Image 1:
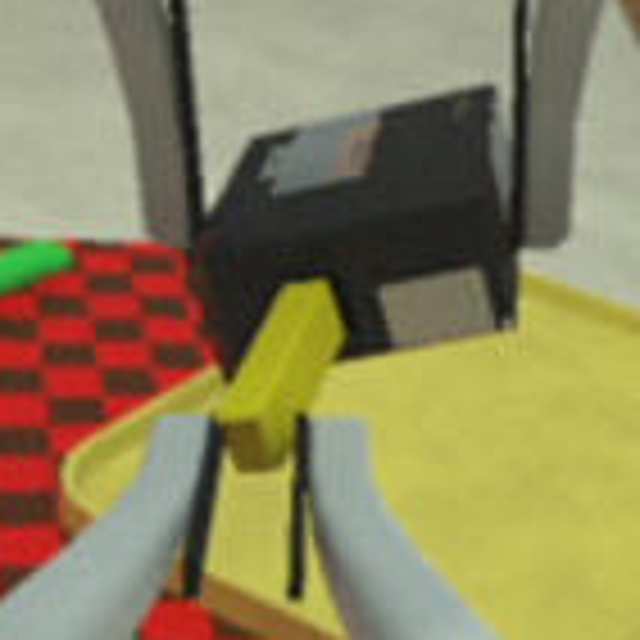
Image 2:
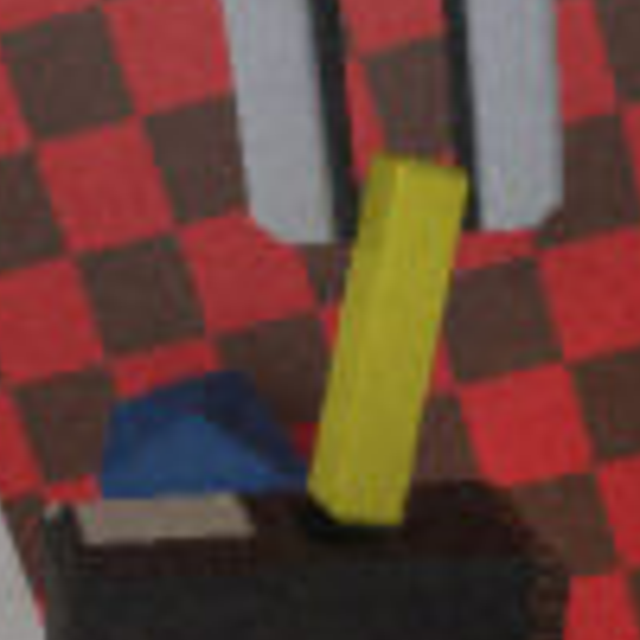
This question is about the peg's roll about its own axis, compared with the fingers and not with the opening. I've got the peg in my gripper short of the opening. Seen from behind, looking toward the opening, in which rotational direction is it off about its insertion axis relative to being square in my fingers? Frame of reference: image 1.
Counter-clockwise
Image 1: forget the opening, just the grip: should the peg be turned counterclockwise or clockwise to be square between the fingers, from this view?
clockwise
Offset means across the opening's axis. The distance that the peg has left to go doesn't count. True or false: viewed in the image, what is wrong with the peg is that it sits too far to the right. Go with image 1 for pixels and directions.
False
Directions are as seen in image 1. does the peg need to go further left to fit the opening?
no
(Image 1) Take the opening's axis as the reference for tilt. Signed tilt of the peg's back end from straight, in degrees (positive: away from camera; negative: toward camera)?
+13°
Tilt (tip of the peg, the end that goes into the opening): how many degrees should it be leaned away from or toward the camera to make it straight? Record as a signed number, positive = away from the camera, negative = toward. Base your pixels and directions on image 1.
13°
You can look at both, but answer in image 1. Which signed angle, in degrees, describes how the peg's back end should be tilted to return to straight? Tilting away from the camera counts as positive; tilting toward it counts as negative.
-13°
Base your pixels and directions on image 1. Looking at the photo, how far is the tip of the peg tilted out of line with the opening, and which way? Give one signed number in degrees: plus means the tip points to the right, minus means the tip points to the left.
5°
